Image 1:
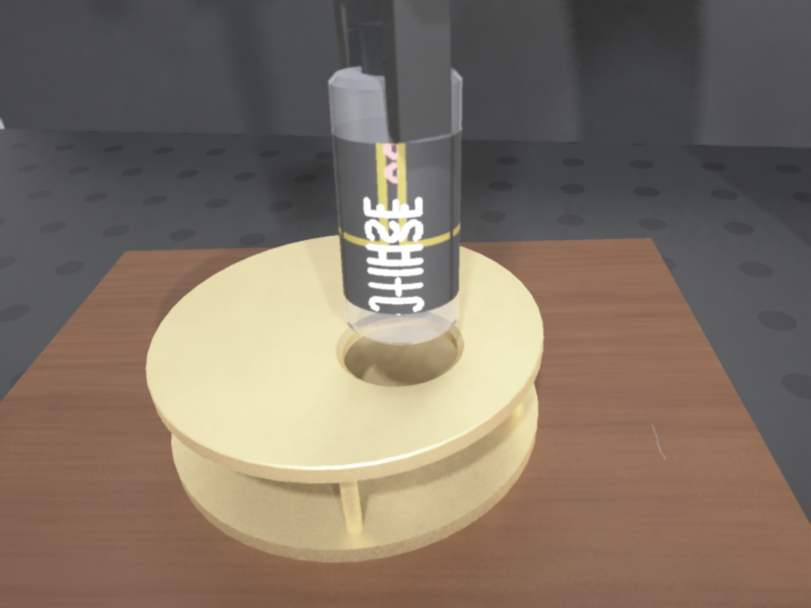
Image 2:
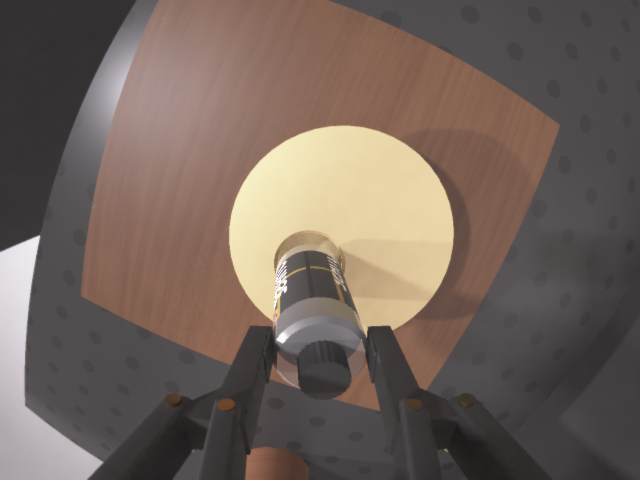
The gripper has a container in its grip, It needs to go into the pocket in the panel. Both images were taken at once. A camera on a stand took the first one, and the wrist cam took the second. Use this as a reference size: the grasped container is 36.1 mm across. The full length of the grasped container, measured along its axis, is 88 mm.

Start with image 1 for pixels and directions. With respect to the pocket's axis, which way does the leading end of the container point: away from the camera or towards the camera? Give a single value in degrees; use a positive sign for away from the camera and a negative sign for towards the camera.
-6

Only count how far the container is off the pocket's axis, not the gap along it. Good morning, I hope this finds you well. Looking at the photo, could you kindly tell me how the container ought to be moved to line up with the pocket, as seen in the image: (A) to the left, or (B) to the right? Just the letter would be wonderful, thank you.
A

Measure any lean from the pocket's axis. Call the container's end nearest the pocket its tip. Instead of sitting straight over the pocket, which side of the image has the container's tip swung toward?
Left

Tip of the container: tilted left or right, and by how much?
Left by 2°
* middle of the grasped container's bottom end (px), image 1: (402, 319)
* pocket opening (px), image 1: (399, 344)
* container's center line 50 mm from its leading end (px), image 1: (397, 165)
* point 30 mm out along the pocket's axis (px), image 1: (394, 265)
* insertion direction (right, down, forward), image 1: [0.05, 0.84, 0.55]
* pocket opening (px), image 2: (309, 265)
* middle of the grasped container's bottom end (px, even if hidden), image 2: (308, 273)
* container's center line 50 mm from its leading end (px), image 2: (315, 322)
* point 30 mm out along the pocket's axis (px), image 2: (307, 285)
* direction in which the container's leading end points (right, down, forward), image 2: [-0.09, -0.33, 0.94]
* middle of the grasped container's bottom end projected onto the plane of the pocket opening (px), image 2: (308, 267)
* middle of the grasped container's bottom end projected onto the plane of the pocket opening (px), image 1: (403, 344)

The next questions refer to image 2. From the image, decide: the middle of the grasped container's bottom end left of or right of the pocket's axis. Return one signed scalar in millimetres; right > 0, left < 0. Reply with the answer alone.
-0.3
